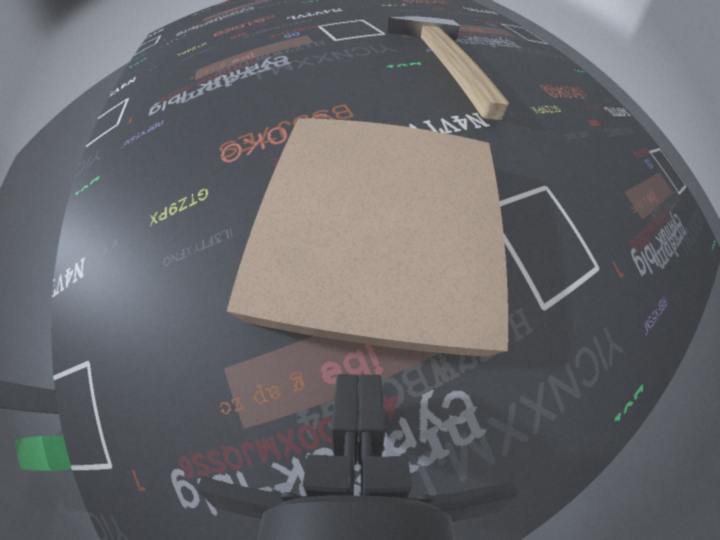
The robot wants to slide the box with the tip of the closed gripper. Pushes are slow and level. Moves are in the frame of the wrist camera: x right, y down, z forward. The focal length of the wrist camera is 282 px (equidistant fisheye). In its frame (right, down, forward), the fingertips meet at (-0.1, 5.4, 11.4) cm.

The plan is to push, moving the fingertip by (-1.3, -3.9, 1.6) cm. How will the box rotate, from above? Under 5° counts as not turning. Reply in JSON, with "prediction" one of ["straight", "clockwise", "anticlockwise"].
{"prediction": "clockwise"}
